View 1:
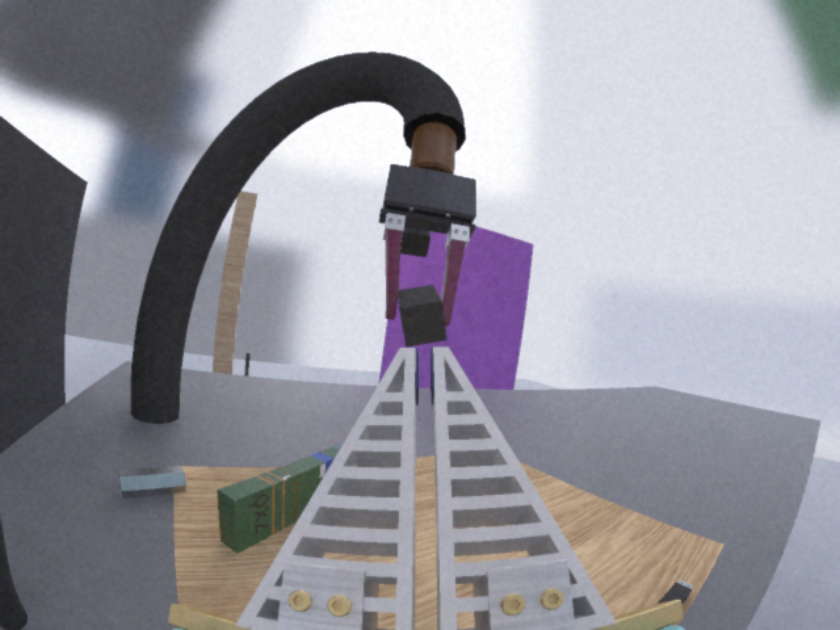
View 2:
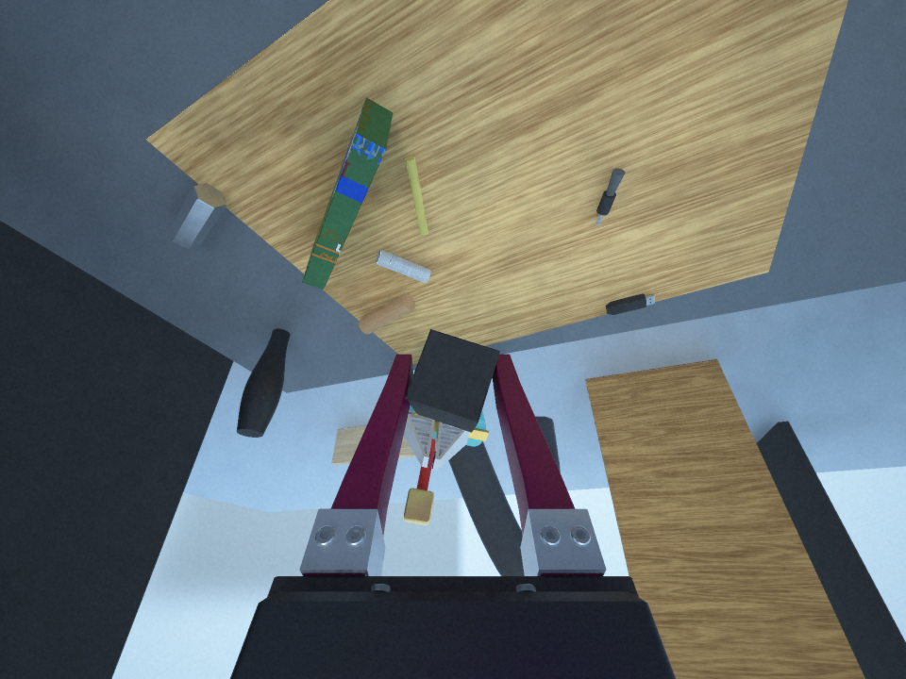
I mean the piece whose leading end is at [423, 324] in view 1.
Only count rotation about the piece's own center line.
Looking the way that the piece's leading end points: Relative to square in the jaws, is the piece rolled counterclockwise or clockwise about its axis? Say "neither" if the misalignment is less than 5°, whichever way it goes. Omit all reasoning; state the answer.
Clockwise

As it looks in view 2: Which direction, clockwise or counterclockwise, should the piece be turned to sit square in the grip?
Counterclockwise

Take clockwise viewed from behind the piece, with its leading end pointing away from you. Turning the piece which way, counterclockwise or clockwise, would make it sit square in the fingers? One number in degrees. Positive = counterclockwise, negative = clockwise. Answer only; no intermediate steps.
+18.4
